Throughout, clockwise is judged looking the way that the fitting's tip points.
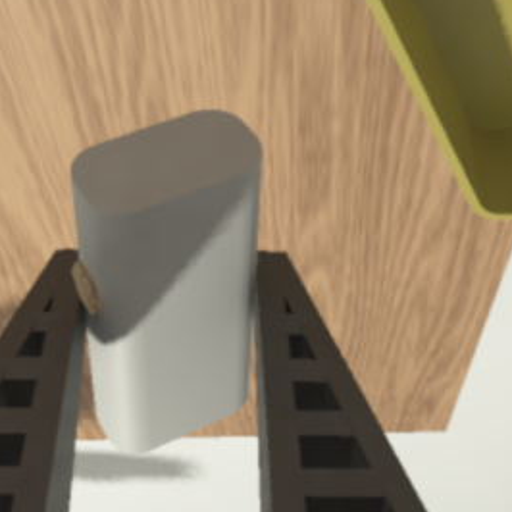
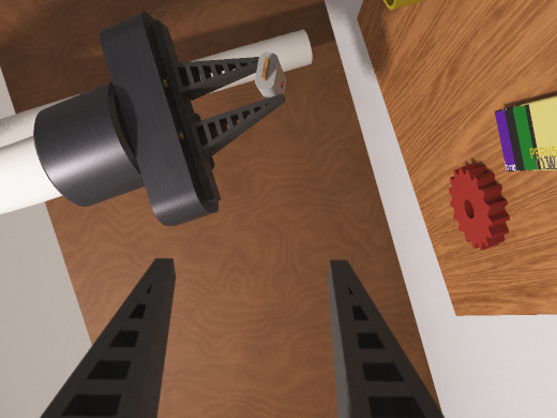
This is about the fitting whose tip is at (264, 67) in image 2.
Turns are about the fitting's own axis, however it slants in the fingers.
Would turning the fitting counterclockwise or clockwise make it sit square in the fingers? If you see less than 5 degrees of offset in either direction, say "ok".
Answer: clockwise
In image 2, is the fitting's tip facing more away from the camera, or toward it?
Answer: toward
